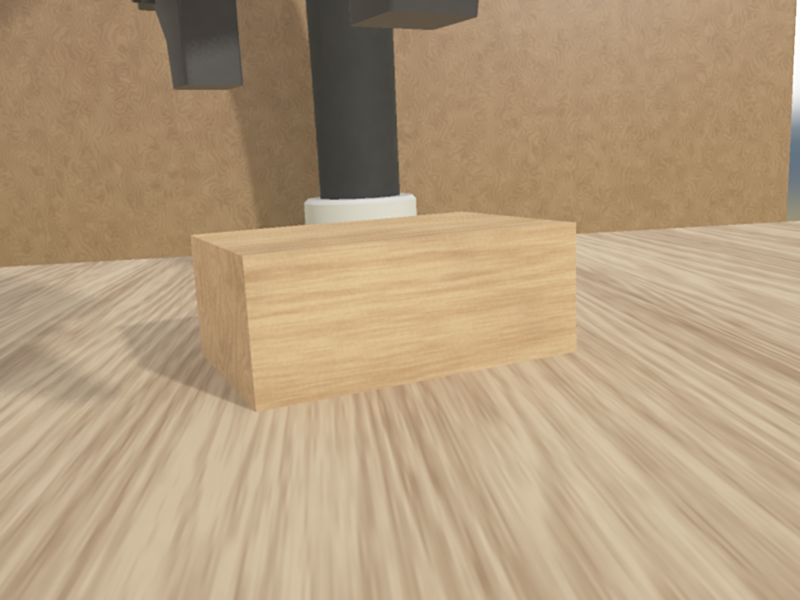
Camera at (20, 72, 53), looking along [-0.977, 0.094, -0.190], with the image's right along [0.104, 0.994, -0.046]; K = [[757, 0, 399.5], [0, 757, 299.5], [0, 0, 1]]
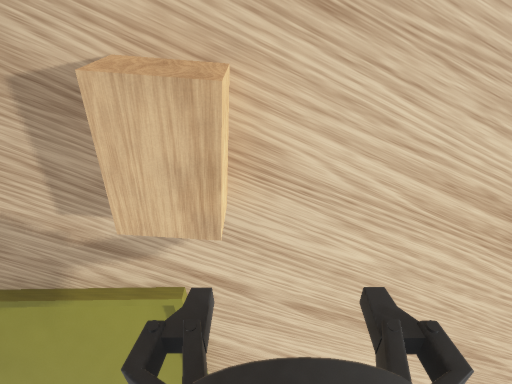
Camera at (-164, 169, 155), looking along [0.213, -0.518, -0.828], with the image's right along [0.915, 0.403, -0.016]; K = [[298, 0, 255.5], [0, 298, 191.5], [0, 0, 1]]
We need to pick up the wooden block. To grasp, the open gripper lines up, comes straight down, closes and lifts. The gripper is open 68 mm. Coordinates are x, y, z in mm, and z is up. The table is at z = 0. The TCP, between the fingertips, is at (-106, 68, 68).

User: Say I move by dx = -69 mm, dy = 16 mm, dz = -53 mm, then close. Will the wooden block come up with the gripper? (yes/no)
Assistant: yes
